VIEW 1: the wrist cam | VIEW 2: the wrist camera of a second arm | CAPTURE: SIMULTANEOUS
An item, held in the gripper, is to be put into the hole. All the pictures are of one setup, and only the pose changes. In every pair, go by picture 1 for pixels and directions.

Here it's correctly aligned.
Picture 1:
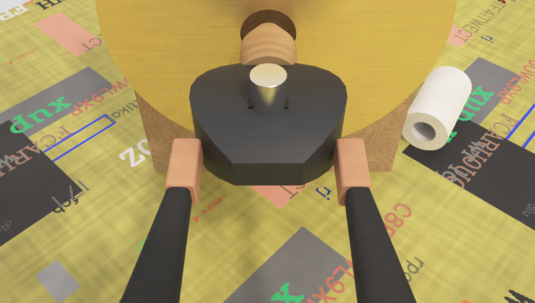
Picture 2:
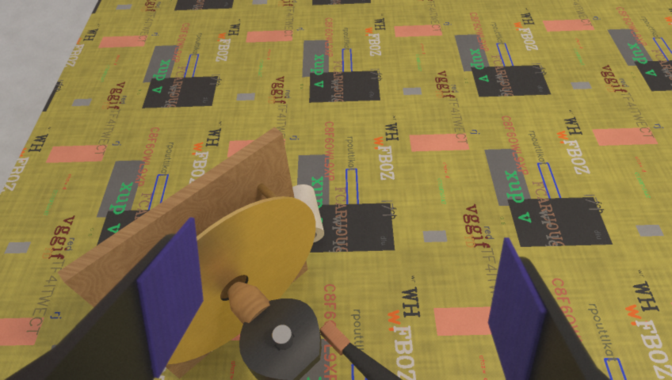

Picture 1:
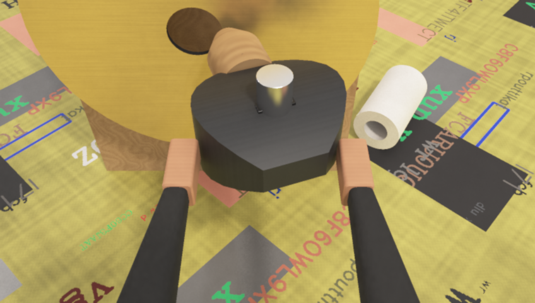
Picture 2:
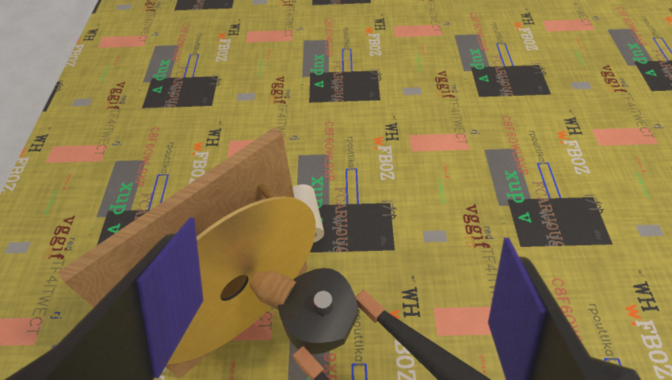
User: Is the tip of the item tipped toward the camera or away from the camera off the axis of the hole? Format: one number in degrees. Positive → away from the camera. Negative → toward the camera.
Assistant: +4
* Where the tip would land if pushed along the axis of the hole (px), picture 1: (227, 33)

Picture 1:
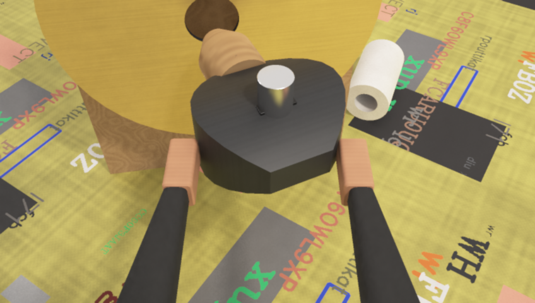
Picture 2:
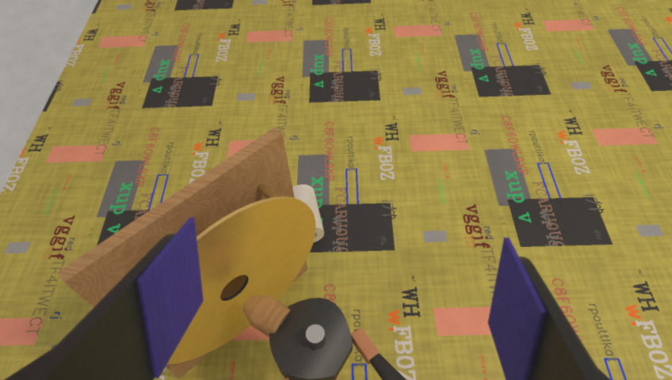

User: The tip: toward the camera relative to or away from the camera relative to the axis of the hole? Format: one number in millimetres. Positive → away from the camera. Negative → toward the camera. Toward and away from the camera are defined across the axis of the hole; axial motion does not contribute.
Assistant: 0.0

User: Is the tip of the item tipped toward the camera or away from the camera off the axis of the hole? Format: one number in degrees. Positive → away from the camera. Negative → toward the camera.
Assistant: -1
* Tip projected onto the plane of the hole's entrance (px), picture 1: (212, 19)
